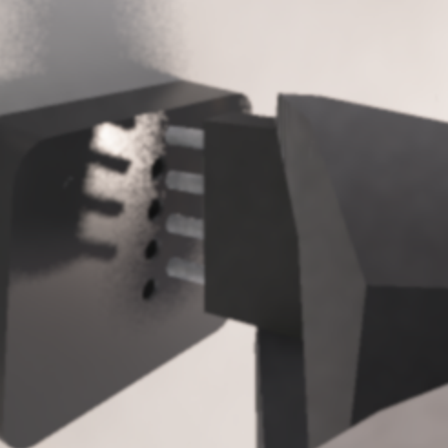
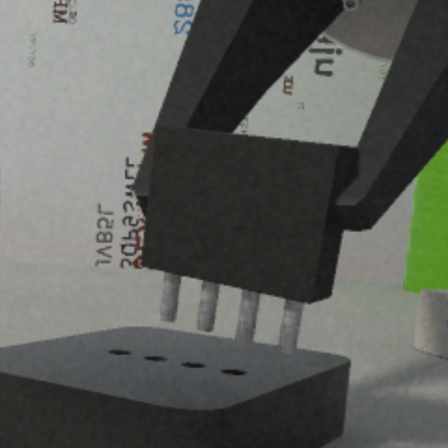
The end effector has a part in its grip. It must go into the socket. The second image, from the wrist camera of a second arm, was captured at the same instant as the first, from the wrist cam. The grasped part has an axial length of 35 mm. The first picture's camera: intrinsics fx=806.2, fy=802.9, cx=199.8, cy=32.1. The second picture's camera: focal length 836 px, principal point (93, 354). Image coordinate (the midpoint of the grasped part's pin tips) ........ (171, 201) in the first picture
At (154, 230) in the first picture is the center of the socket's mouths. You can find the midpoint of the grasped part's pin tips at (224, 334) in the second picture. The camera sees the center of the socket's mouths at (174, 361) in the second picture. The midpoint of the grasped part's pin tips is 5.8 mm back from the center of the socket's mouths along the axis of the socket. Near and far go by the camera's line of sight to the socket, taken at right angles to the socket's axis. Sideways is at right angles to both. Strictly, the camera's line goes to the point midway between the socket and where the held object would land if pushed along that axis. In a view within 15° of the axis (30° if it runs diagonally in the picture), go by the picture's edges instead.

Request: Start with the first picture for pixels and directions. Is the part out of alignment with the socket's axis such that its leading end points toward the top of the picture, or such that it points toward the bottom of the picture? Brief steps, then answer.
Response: Leading end at (171, 201)
20 mm back along its center line: (269, 220)
If it were straight, that would be at (265, 234)
The difference has a component of 14.1 px toward the top of the picture
At about 6.19 px/mm, that's 14.1 / 6.19 = 2.3 mm
Its tail end leans asin(2.3 / 20) = 7° that way, so its leading end points toward the bottom of the picture
Final answer: down

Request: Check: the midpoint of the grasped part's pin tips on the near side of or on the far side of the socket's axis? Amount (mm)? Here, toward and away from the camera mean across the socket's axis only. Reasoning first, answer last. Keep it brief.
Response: The first picture: leading end at (171, 201), socket at (154, 230)
The second picture: leading end at (224, 334), socket at (174, 361)
Let g be the gap along the axis, d the offset away from the first picture's camera, and s the offset downward in the first picture
s ≈ -5.9 mm
In the first picture it looks 1.0 mm out along the axis: 0.81 g + 0.58 d + 0.01 s = 1.0
In the second picture it looks 8.5 mm across the axis (right is positive): -0.83 d - 0.56 s = 8.5
Solving: g = 5.8 mm, d = -6.3 mm
Final answer: 6.3 mm to the near side

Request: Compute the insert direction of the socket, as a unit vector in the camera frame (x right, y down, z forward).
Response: [-0.79, -0.15, 0.59]

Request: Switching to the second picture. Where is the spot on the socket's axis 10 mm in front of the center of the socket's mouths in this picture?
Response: (178, 307)

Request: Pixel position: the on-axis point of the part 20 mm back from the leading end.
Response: (240, 223)

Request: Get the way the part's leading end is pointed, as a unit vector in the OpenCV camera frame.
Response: [-0.10, 0.95, 0.28]

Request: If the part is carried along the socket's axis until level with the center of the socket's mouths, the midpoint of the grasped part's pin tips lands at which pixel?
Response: (221, 366)

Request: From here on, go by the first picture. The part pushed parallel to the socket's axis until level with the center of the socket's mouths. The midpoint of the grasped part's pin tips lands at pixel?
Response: (146, 192)
